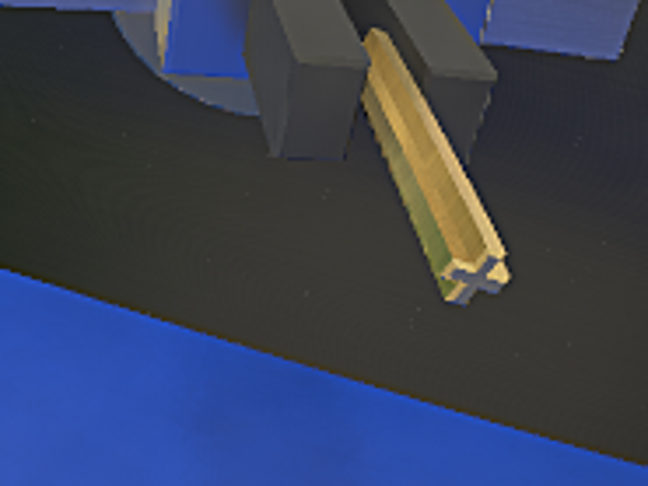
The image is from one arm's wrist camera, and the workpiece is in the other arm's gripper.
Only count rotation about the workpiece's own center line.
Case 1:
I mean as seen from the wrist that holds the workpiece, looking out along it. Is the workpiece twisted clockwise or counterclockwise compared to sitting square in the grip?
Counterclockwise
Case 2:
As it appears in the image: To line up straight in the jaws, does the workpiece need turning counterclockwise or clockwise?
Counterclockwise
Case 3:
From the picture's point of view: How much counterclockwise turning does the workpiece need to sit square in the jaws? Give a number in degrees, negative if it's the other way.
17
